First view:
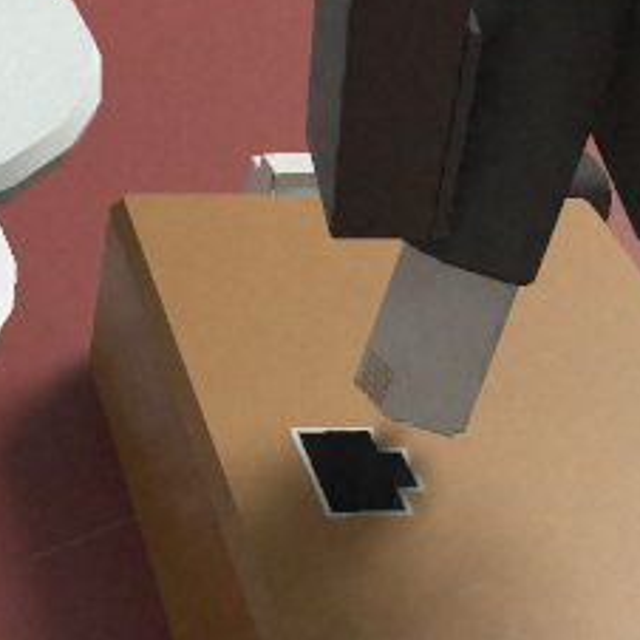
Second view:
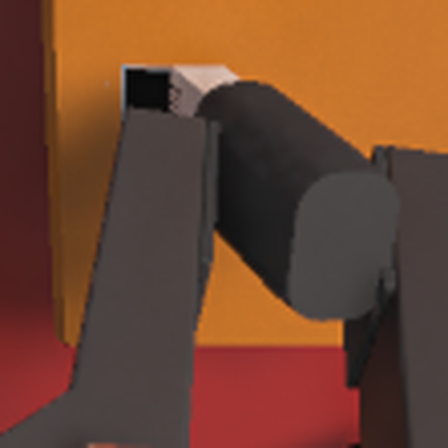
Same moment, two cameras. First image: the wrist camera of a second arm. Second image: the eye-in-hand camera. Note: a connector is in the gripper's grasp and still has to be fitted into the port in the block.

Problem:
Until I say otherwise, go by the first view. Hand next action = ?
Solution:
Tilt the connector's back end 8° left and 24° towards the camera, pivoting on its tip. Turn it 6° counterclockwise, as seen from its back end. Shift the connector 3.3 mm left and 4.7 mm towards the camera. Then guide it straight in.
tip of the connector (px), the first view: (401, 411)
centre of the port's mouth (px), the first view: (350, 470)
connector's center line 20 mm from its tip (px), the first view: (476, 206)
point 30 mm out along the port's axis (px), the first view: (412, 185)
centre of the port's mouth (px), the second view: (152, 108)
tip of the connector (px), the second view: (193, 111)
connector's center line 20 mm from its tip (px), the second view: (252, 164)
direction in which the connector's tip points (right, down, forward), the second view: [-0.38, -0.37, 0.85]
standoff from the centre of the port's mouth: 4.5 mm
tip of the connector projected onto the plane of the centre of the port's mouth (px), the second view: (192, 90)
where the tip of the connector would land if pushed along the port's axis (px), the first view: (392, 450)
